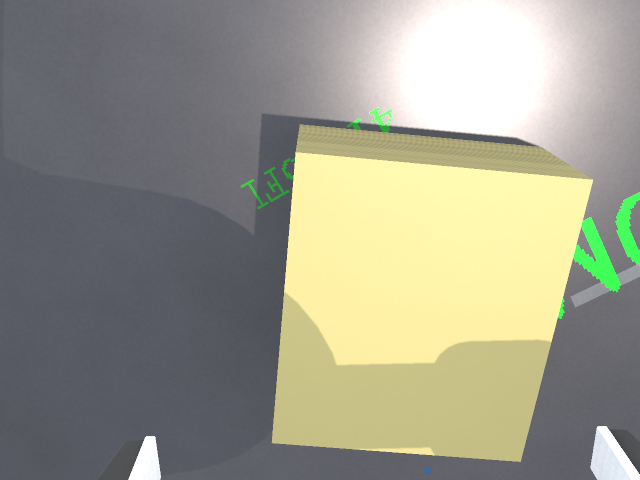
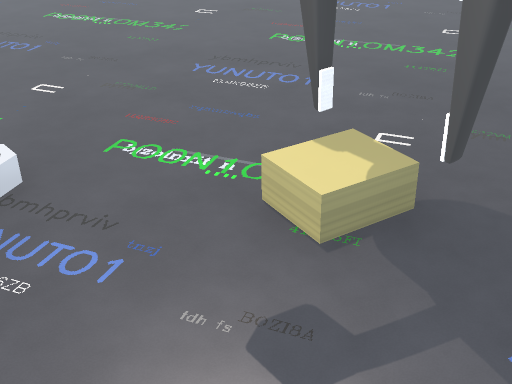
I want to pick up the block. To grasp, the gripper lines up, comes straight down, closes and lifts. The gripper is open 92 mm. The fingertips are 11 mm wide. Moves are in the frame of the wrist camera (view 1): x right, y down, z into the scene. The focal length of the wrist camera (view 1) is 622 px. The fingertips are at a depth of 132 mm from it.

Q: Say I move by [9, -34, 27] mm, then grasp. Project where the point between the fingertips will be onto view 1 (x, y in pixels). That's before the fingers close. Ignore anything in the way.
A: [402, 282]

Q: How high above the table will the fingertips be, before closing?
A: 7 mm

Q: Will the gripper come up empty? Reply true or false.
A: false

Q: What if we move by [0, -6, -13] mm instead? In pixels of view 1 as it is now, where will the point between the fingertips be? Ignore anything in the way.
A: [381, 444]

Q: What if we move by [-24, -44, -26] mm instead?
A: [250, 247]
